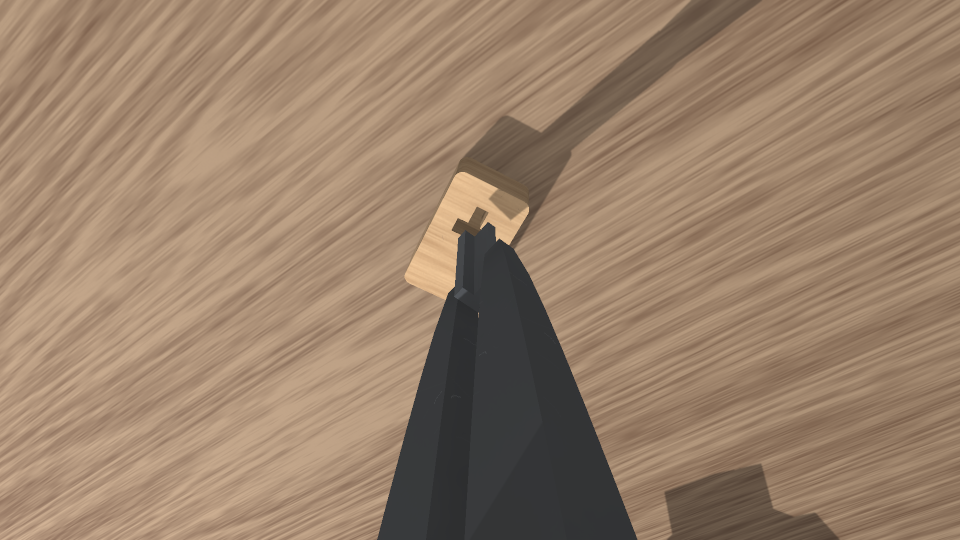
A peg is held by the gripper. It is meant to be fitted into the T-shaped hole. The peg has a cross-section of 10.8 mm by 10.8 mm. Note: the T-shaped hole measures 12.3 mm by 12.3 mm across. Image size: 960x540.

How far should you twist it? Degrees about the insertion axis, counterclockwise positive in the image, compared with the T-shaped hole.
+12
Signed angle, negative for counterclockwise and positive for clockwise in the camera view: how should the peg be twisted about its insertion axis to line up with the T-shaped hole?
-12°
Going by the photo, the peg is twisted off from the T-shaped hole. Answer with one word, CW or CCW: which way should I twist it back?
CCW
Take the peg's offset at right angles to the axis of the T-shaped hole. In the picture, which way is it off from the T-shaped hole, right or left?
right
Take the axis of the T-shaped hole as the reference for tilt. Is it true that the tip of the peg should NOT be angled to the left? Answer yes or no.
yes
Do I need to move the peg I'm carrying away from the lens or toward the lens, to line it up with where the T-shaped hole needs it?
I need to move it away from the lens.
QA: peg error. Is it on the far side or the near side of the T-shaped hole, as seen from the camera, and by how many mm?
Near side, 0.8 mm
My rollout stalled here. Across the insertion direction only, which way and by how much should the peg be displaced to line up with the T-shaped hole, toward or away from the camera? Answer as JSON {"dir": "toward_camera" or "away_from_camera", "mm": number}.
{"dir": "away_from_camera", "mm": 0.8}
